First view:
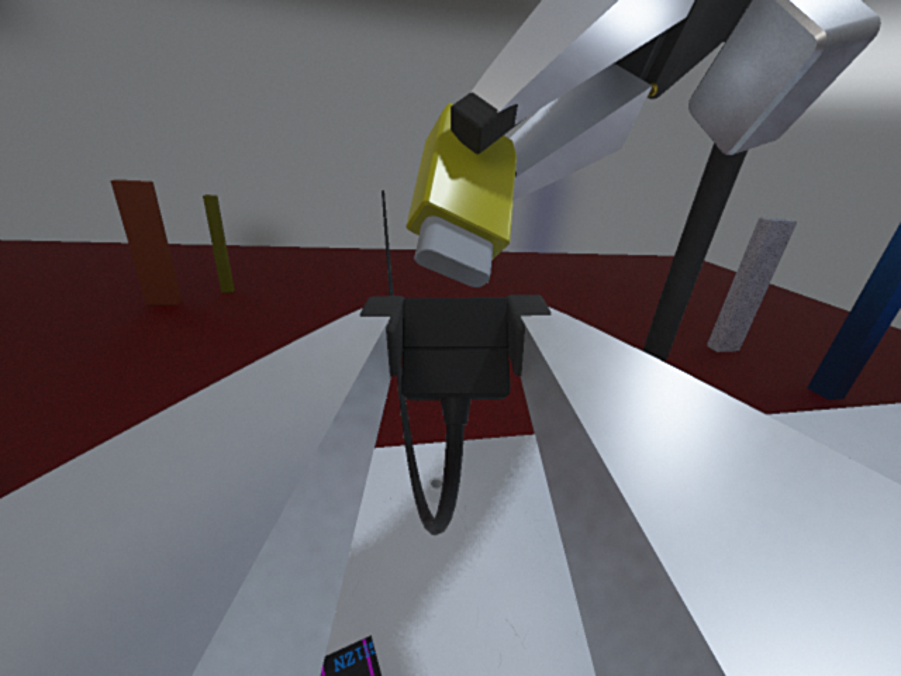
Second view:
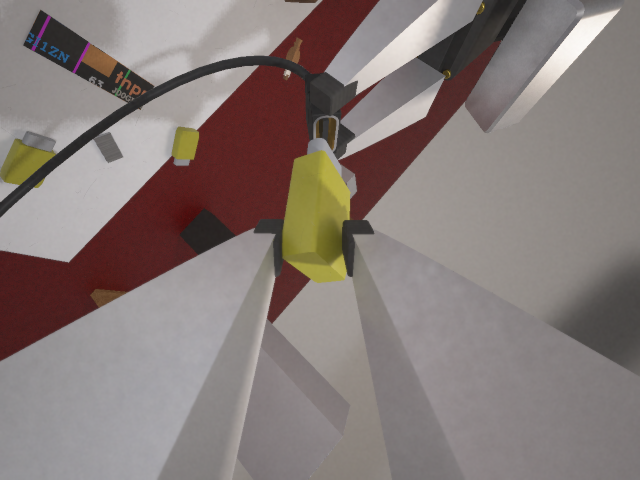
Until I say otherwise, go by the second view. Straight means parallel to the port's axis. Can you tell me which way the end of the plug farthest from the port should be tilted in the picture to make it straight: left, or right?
Right
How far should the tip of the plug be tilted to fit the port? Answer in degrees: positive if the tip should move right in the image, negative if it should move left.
-11°
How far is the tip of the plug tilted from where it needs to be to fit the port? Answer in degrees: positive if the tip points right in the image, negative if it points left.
+11°
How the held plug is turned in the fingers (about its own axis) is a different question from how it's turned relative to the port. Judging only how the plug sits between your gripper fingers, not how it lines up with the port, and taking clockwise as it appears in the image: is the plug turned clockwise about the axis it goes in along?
No
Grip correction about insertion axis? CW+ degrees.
+28°
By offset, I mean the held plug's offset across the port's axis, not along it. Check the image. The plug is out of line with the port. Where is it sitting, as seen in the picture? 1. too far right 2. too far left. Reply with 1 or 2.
2
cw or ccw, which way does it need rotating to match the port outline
cw
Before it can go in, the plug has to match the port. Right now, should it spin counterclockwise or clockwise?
clockwise
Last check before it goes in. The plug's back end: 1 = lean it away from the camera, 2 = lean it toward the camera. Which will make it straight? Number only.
1
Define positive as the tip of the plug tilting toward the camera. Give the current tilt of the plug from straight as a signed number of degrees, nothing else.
-10
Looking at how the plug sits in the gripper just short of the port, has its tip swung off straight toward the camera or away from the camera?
Its tip has swung 10° away from the camera.
